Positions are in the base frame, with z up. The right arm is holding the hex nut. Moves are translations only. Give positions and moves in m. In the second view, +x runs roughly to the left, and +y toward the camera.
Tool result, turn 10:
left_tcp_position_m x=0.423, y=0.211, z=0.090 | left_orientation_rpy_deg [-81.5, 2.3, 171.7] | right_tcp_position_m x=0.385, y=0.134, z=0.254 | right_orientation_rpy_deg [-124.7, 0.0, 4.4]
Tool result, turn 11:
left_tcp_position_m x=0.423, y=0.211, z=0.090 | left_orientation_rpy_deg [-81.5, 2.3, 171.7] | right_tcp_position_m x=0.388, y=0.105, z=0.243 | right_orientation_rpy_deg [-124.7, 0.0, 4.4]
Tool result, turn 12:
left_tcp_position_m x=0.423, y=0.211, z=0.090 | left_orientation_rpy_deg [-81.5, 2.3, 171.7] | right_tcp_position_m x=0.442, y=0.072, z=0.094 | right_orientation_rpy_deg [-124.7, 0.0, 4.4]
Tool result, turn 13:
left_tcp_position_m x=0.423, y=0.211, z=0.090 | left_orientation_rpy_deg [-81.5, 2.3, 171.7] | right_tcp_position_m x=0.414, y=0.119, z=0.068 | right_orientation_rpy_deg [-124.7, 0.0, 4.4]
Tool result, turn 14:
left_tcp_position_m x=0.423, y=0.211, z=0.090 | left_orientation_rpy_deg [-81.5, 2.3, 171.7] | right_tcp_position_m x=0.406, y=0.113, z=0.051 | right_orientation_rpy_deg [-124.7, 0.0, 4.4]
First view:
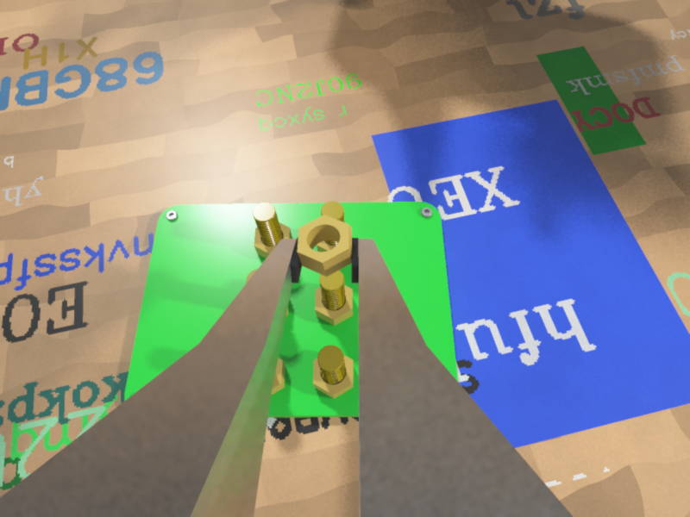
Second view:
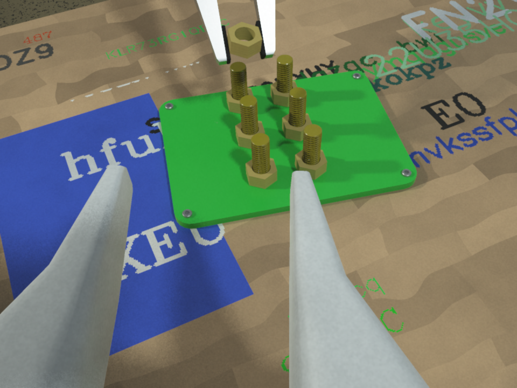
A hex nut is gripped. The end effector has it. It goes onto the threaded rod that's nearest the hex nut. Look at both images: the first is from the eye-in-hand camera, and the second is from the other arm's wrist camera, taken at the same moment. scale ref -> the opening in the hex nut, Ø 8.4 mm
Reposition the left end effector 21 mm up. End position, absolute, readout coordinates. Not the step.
x=0.423, y=0.211, z=0.111

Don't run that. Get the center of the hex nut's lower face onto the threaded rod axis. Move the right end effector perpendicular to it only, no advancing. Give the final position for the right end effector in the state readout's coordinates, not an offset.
x=0.405, y=0.117, z=0.051

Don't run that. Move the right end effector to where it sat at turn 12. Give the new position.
x=0.442, y=0.072, z=0.094
